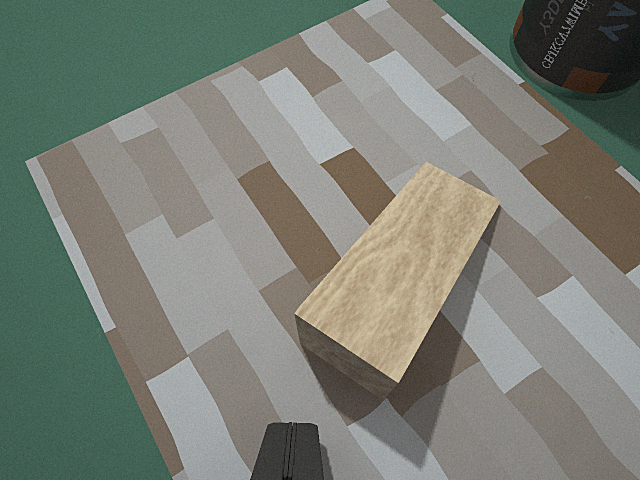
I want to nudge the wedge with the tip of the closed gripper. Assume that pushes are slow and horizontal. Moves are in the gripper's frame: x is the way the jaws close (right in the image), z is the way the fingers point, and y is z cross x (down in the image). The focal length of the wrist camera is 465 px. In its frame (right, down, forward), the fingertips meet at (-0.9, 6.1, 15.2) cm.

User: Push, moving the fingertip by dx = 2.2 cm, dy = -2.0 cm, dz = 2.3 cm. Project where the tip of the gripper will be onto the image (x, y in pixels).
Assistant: (357, 336)

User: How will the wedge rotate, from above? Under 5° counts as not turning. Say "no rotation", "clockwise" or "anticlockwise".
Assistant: no rotation
